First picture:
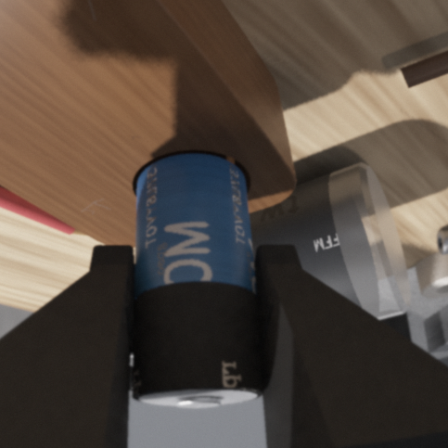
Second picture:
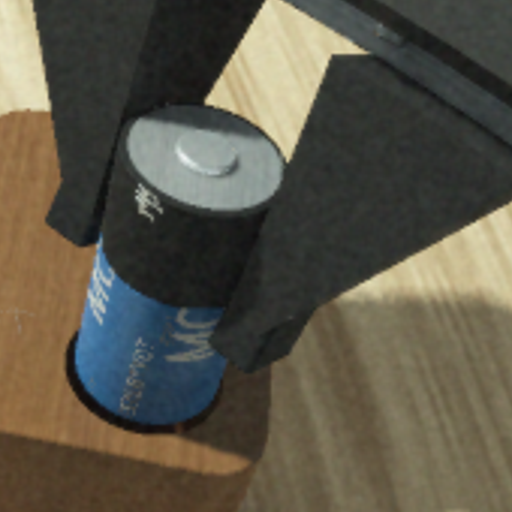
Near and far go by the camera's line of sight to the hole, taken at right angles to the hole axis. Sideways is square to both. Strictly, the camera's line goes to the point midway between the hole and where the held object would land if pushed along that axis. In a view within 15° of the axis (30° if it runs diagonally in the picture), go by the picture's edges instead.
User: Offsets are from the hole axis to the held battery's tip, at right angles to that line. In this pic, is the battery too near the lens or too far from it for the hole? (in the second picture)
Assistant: Too far
